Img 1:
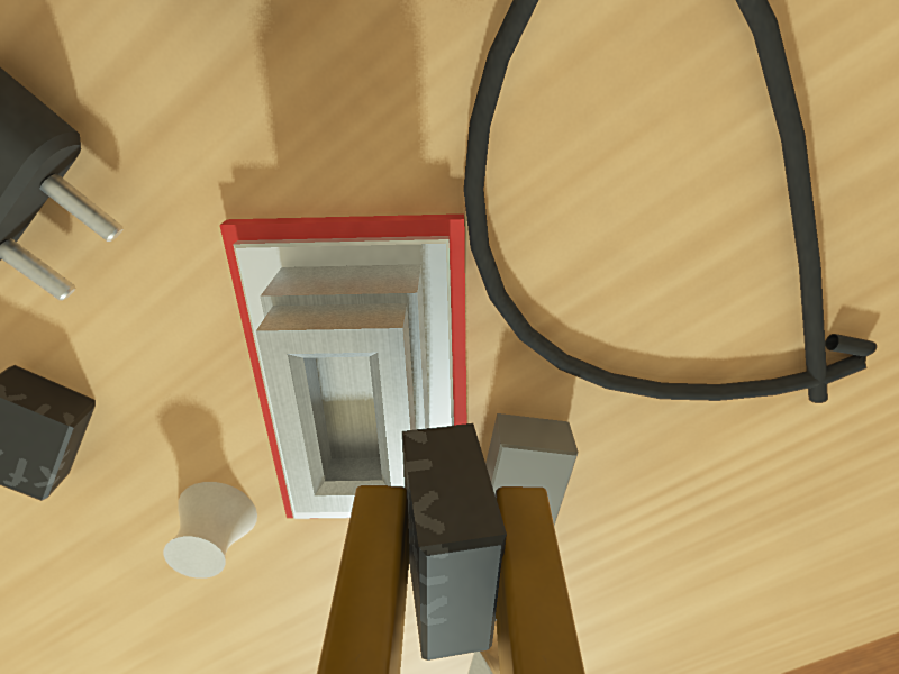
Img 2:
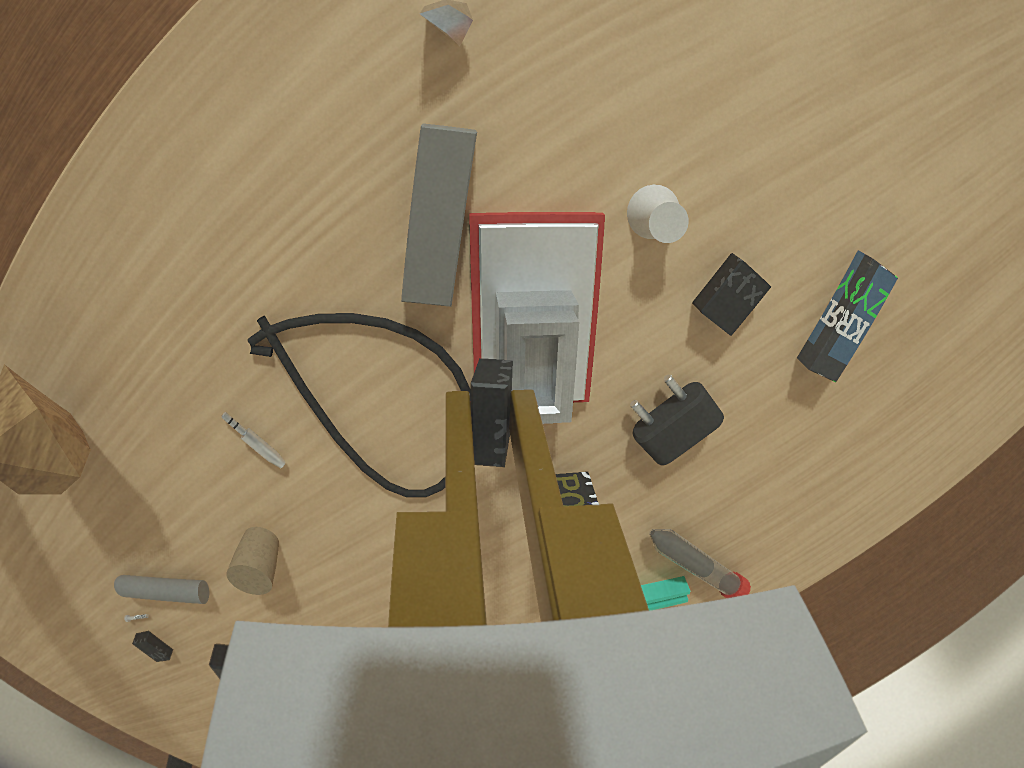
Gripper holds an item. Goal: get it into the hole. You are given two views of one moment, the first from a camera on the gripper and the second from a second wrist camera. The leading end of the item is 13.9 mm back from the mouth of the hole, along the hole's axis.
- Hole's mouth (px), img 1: [343, 429]
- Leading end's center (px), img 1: [436, 484]
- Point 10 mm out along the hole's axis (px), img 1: [333, 466]
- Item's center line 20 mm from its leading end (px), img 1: [459, 600]
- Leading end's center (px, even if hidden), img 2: [495, 397]
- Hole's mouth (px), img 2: [541, 376]
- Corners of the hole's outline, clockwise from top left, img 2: [526, 341], [559, 339], [555, 408], [524, 410]
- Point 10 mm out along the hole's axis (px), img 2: [545, 391]
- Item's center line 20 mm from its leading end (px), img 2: [488, 426]
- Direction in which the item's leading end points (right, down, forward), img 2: [0.09, -0.42, 0.90]
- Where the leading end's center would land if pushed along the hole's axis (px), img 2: [492, 376]
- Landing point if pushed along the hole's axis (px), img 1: [438, 431]

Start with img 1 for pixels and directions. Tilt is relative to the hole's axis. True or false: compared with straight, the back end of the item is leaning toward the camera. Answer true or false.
false

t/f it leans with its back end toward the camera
false

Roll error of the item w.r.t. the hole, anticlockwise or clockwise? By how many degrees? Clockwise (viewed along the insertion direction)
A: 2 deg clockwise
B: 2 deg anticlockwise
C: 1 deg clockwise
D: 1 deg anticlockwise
A

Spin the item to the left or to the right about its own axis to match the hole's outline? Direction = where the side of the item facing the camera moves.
Left

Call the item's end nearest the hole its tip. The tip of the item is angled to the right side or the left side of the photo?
It is angled to the left side.

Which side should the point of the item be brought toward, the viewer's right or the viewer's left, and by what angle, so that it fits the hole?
The viewer's right, 11°

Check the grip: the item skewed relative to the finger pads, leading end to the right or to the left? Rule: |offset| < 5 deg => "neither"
Left
